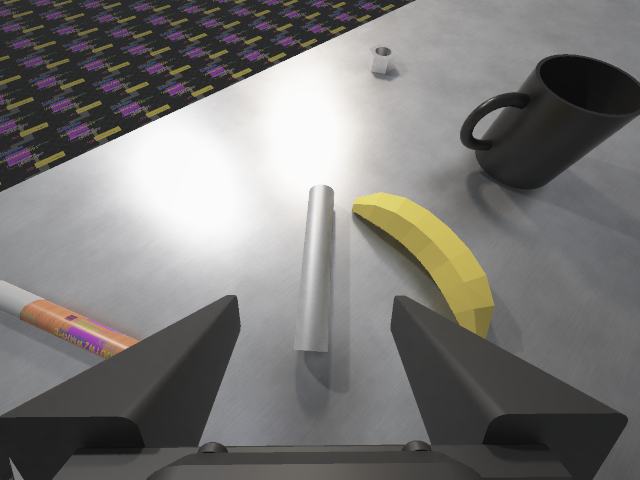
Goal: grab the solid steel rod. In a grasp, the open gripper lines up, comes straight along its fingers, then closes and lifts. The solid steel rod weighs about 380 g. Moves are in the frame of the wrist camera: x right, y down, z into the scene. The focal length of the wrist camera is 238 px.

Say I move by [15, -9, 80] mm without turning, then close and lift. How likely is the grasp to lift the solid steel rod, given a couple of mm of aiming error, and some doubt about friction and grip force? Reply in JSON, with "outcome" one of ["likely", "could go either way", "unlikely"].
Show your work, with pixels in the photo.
Open fingertips: [294, 269] and [380, 269]
Their height above the table: 8 mm
Way in: clear.
The fingers overlap it by 29 mm from their tips.
Width at the pads: 22 mm
Once gripped, the pads press on it head-on.
Weight: about 380 g
Center of mass: [317, 259]
The pads can hold that.
Answer: {"outcome": "likely"}
